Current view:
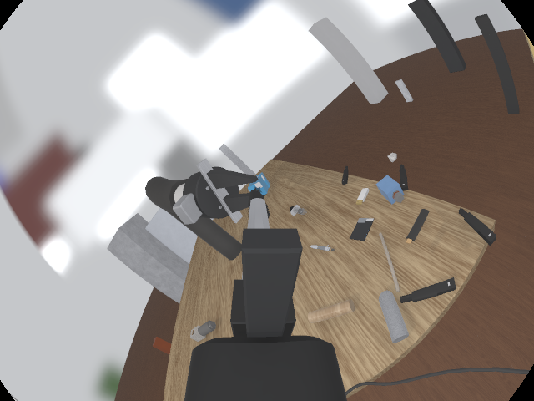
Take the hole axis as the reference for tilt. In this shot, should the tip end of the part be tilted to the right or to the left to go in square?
It should be tilted to the right.
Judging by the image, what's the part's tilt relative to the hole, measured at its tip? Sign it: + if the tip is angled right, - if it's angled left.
-7°
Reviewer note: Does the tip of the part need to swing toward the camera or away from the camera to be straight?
The tip needs to swing 13° toward the camera.
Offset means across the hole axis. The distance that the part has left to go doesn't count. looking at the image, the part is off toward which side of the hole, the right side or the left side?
the left side
